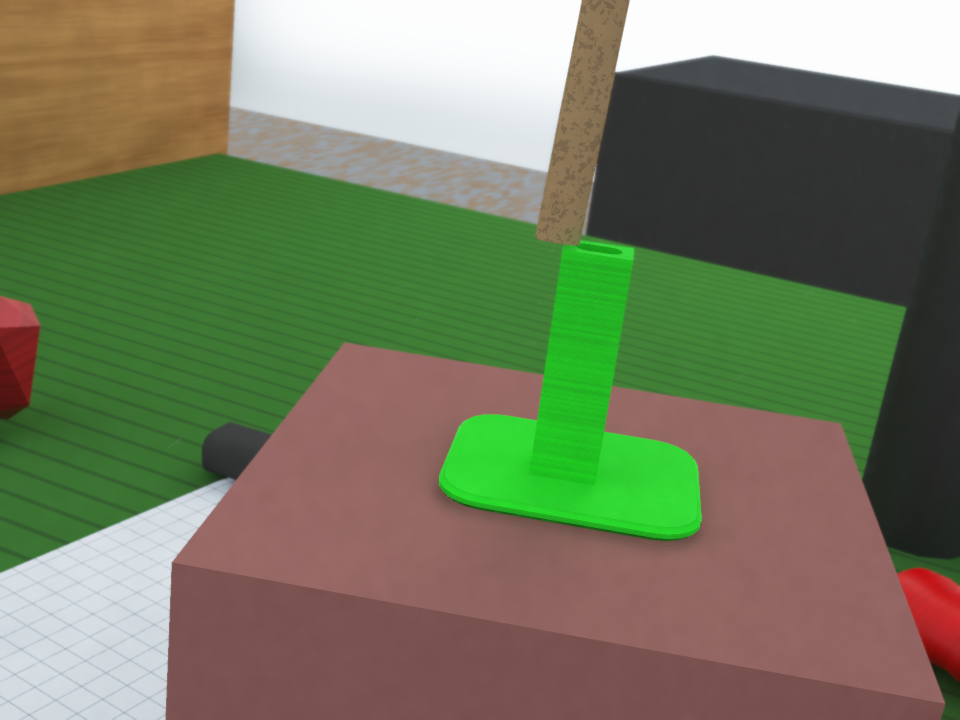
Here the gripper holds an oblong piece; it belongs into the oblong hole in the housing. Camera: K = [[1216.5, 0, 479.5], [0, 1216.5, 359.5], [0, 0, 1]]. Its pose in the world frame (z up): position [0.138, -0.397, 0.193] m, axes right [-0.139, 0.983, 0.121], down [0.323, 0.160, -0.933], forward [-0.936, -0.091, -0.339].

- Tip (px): [557, 240]
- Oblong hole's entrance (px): [599, 249]
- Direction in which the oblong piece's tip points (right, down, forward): [-0.17, 0.93, 0.33]
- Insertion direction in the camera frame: [-0.12, 0.93, 0.34]
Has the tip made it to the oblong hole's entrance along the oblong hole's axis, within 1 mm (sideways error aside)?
Yes
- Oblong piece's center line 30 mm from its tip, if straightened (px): [584, 56]
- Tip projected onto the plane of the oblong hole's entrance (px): [557, 242]
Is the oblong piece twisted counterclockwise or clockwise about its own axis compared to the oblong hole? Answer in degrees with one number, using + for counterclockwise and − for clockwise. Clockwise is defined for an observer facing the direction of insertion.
13
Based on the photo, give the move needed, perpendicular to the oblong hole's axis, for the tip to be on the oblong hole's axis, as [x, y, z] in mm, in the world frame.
[0.2, 7.1, 0.0]
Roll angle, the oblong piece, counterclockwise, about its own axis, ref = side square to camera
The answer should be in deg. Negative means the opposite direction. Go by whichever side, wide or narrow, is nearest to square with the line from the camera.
11
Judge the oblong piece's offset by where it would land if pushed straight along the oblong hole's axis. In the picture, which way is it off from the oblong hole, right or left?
left
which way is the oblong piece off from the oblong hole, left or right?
left
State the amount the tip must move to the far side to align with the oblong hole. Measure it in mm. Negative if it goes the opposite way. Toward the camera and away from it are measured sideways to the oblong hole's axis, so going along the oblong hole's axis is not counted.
0
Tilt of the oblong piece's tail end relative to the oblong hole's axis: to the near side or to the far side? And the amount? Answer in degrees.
Far side, 1 degree
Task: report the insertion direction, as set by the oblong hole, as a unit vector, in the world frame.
[0.00, 0.00, -1.00]
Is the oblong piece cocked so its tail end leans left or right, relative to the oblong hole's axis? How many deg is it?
Right, 3 degrees
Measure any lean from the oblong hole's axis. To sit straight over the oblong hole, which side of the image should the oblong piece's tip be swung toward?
Right
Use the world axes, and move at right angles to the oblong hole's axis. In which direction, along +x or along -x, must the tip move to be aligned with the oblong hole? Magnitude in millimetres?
0 mm
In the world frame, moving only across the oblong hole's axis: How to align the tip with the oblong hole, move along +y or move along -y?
+y
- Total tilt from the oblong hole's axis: 3 degrees
